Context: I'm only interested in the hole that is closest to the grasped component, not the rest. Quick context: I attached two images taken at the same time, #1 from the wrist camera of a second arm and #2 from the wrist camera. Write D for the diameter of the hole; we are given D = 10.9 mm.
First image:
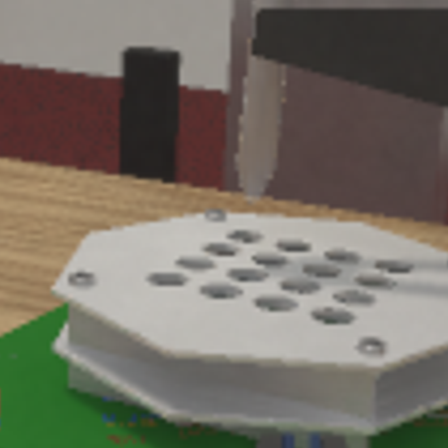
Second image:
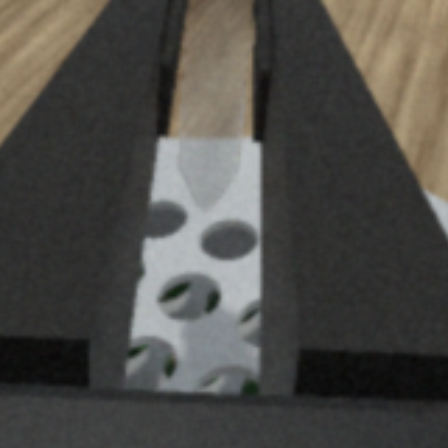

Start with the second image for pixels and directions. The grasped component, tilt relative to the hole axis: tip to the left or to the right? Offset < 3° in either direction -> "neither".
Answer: left
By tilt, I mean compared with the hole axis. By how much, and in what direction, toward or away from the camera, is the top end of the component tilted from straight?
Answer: 4° toward the camera
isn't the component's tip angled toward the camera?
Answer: no
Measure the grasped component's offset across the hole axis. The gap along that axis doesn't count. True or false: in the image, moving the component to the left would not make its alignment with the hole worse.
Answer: True
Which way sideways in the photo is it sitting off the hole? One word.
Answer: right
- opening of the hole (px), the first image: [247, 274]
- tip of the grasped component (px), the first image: [251, 201]
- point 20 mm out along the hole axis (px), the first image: [251, 199]
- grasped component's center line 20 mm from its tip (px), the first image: [260, 121]
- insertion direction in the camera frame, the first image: [-0.07, 0.91, 0.42]
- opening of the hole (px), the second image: [189, 296]
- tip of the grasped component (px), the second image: [205, 206]
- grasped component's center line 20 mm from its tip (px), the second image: [213, 104]
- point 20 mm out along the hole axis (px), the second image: [182, 198]
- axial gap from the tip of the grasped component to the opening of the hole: 18.3 mm
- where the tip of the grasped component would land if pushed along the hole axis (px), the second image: [211, 295]
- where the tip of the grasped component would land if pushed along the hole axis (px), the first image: [247, 270]
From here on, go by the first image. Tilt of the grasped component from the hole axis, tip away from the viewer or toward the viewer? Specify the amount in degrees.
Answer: 7° toward
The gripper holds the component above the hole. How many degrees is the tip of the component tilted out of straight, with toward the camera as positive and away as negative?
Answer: +7°
